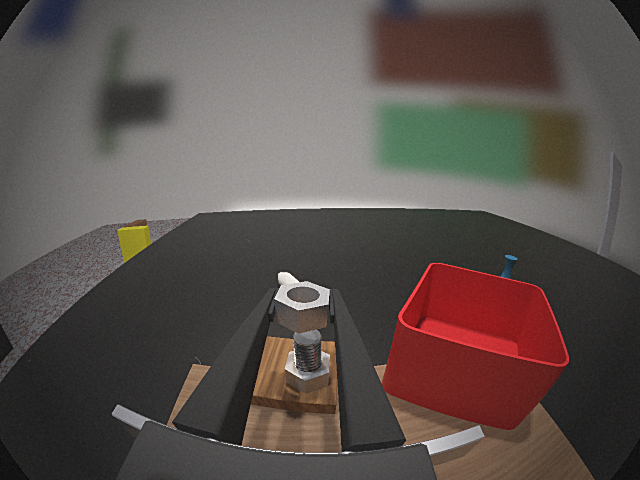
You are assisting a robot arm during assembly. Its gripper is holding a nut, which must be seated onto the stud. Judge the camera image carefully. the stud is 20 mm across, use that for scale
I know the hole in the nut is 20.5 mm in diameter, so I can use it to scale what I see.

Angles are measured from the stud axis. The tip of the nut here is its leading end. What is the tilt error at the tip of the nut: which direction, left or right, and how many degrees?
Left, 3°
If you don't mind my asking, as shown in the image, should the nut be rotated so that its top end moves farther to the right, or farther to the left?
Its top end should move 3° farther to the left.
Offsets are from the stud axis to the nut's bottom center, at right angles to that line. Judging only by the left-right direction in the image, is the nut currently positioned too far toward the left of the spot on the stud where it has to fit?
Yes
